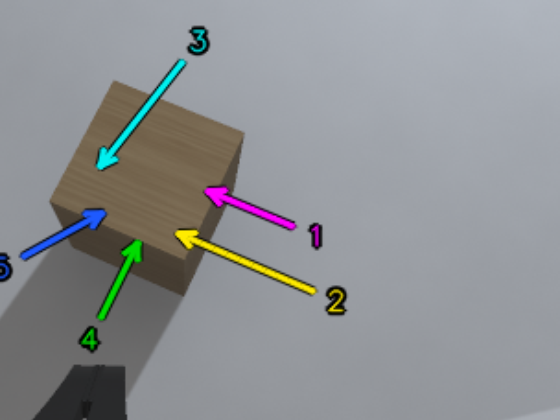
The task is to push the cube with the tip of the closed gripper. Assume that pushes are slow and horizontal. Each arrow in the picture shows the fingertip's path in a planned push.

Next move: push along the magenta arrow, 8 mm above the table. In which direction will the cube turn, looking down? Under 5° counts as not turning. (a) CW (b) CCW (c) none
b

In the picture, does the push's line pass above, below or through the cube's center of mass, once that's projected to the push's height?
Above it

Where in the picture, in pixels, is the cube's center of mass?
(151, 195)

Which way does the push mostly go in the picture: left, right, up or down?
left

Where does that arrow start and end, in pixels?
From (292, 226) to (208, 191)
